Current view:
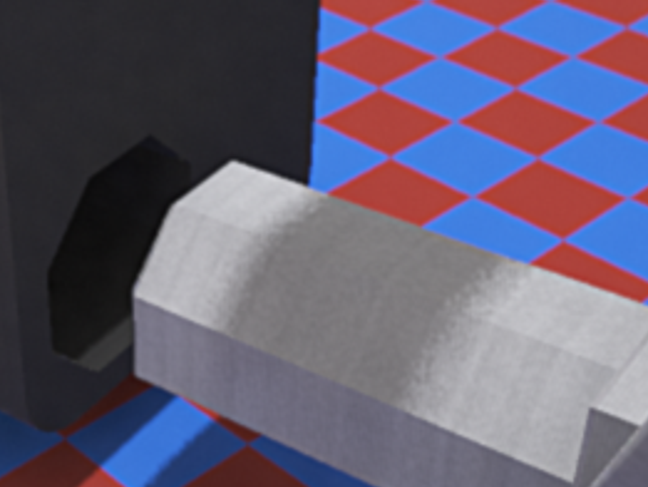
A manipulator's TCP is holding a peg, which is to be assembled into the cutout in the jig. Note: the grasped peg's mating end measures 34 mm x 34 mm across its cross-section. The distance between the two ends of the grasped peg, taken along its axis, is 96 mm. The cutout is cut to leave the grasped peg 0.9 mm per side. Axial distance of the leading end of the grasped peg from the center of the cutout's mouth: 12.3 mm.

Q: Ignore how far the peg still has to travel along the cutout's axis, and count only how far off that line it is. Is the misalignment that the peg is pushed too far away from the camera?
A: Yes
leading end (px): [196, 277]
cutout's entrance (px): [123, 256]
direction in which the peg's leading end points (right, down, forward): [-0.77, -0.33, 0.54]
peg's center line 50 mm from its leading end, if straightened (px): [513, 406]
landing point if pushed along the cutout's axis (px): [130, 250]
